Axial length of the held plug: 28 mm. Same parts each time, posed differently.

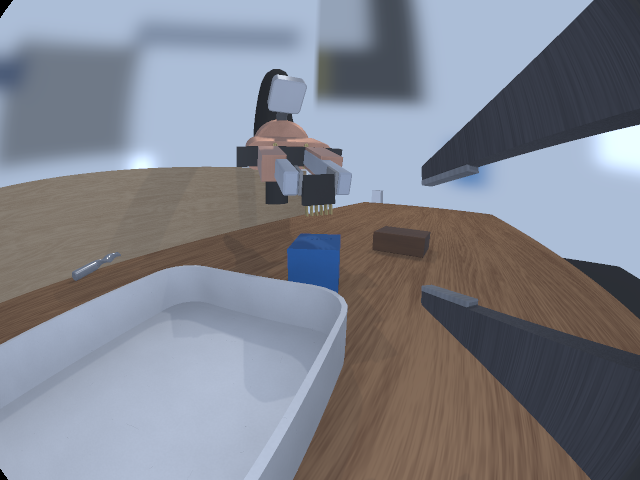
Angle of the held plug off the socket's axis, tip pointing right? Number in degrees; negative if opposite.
3.4
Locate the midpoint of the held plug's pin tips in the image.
[319, 215]
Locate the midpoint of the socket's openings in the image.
[319, 238]
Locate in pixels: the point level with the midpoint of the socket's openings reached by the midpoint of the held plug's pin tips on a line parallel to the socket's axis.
[318, 241]
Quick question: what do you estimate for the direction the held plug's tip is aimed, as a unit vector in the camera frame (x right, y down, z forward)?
[0.04, 0.97, 0.24]

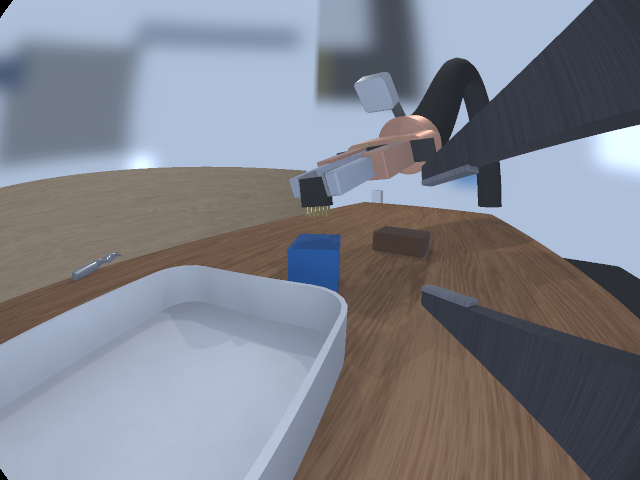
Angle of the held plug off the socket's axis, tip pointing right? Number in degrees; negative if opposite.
5.9
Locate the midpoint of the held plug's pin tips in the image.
[318, 216]
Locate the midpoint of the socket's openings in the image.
[319, 238]
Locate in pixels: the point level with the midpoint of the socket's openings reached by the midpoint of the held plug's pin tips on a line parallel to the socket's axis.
[317, 239]
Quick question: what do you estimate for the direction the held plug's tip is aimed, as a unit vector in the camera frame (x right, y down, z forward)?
[0.09, 0.97, 0.21]

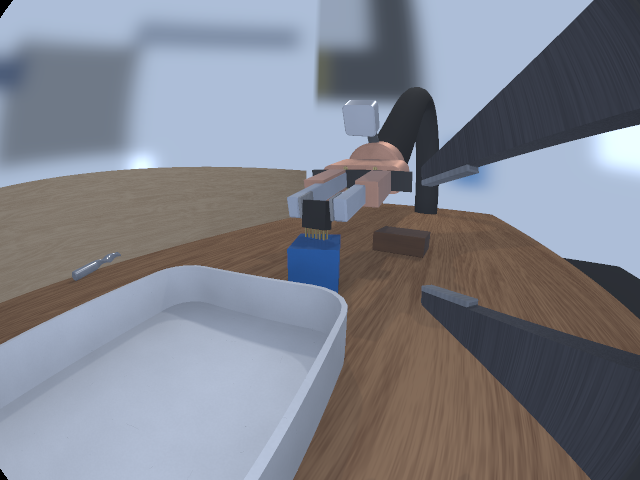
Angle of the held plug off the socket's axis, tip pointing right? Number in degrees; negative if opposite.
-1.5
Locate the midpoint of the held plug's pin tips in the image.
[316, 238]
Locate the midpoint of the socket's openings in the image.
[319, 238]
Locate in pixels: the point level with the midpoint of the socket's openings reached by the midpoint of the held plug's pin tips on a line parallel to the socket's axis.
[316, 238]
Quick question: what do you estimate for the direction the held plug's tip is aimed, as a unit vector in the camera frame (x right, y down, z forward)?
[-0.04, 0.98, 0.20]
